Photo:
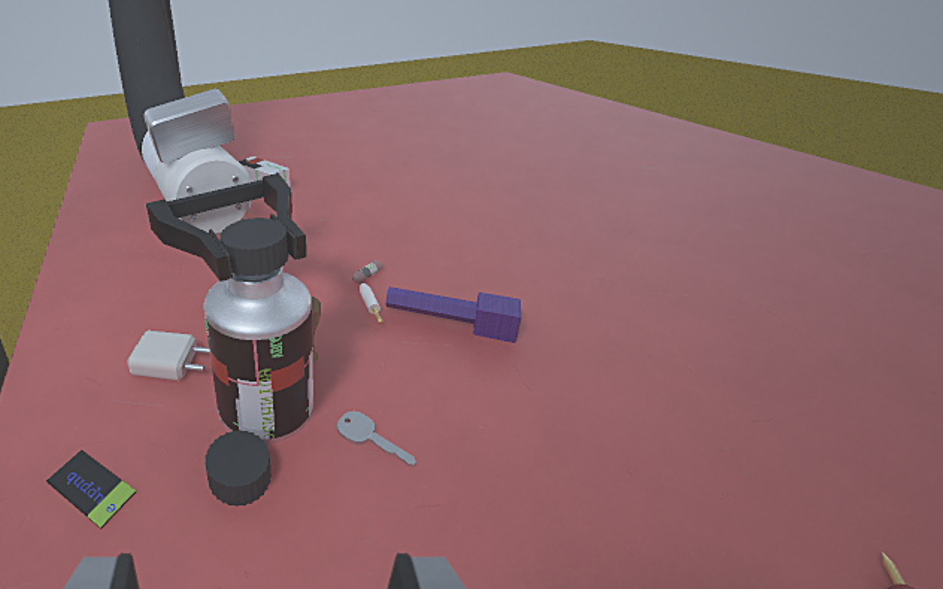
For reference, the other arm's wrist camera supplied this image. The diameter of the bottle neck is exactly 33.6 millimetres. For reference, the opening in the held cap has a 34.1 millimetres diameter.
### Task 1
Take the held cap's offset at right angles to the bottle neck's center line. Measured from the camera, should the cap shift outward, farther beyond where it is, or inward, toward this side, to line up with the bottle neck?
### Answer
Outward
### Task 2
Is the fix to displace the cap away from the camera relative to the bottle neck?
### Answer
Yes
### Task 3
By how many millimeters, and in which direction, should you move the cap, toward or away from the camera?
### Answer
4.6 mm away from the camera
